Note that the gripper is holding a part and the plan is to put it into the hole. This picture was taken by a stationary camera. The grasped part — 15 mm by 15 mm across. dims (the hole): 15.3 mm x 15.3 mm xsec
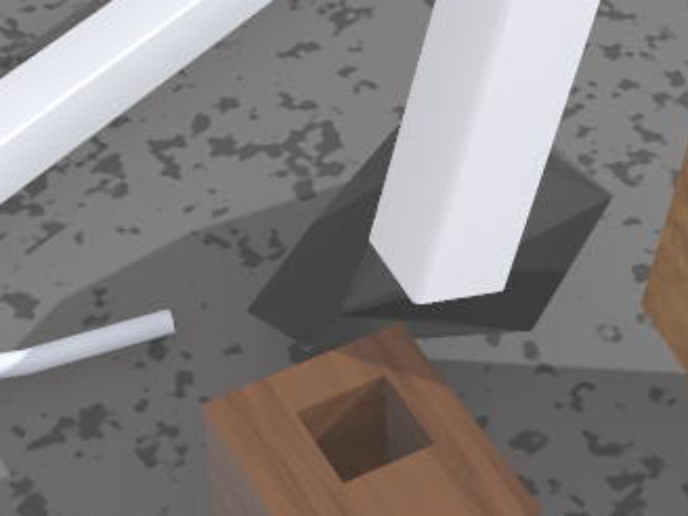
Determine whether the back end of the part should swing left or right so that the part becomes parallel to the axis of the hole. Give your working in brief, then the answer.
Tip at (436, 263)
30 mm back along its center line: (488, 91)
If it were straight, that would be at (435, 103)
The difference has a component of 54.2 px right
At about 7.58 px/mm, that's 54.2 / 7.58 = 7.2 mm
Its back end leans asin(7.2 / 30) = 14° that way, so its tip points left
=> left
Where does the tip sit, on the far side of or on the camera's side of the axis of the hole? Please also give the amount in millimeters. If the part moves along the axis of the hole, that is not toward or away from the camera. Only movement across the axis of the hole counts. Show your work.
Tip at (436, 263), hole at (364, 428)
Gap along the axis ≈ 29.6 mm
Pushed straight in, it lands at (436, 401)
Its miss has a component of 26.0 px away from the camera
Scale that way ≈ 5.16 px/mm
Offset = 26.0 / 5.16 = 5.0 mm
=> far side, 5.0 mm
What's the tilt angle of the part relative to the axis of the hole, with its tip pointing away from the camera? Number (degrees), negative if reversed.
-7
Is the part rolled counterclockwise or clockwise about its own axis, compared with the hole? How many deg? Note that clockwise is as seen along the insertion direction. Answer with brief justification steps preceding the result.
Across its tip, its midline runs from (390, 270) to (481, 256)
Matched to the hole, that would run from (391, 271) to (480, 255)
So it's rolled about 2° clockwise
=> clockwise, 2°
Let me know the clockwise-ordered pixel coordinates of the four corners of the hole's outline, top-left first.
(295, 412), (384, 375), (434, 443), (343, 483)
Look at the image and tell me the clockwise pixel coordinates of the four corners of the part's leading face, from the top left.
(366, 236), (456, 223), (506, 290), (414, 305)
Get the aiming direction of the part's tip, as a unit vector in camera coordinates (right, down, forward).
[-0.19, 0.81, 0.56]
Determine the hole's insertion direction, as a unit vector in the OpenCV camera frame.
[0.05, 0.75, 0.66]
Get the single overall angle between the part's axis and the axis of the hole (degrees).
15°
